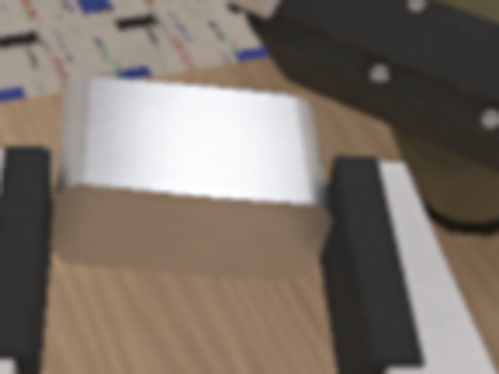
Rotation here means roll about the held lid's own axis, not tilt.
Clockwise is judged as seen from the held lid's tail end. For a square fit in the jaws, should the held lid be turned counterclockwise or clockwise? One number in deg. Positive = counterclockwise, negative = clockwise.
5

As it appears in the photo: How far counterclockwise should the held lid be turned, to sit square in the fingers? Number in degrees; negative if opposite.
5

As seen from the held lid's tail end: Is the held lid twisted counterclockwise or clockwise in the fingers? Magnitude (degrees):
Clockwise, 5°

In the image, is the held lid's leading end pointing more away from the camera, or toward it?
Away
